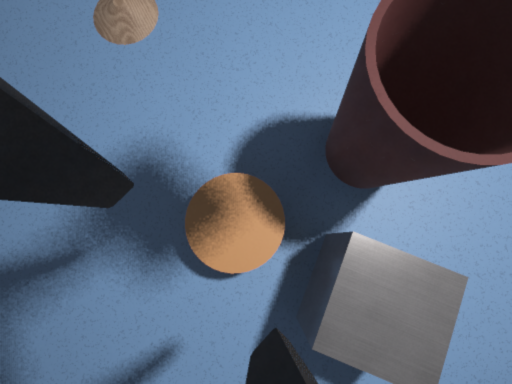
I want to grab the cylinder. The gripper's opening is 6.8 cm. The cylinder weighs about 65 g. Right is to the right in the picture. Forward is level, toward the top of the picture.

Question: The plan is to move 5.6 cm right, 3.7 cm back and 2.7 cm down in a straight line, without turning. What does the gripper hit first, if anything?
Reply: Nothing
